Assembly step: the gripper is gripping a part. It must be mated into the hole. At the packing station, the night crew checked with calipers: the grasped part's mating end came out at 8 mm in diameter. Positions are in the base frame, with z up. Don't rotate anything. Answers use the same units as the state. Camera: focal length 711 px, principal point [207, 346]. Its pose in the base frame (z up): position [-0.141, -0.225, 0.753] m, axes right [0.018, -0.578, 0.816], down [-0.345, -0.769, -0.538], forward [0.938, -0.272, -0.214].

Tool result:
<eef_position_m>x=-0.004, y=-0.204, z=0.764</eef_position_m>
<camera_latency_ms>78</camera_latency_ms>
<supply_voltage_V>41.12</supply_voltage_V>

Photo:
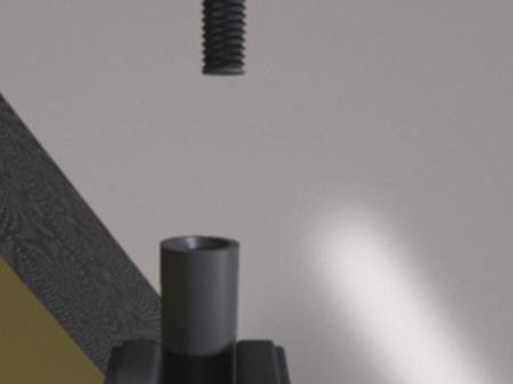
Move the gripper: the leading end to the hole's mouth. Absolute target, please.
x=-0.001, y=-0.226, z=0.743
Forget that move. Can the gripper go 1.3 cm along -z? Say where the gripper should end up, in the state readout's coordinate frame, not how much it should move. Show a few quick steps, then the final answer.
Now at x=-0.004, y=-0.204, z=0.764
Move by x=0.000, y=0.000, z=-0.013
x: -0.004 + 0.000 = -0.004
y: -0.204 + 0.000 = -0.204
z: 0.764 - 0.013 = 0.751
Answer: x=-0.004, y=-0.204, z=0.751
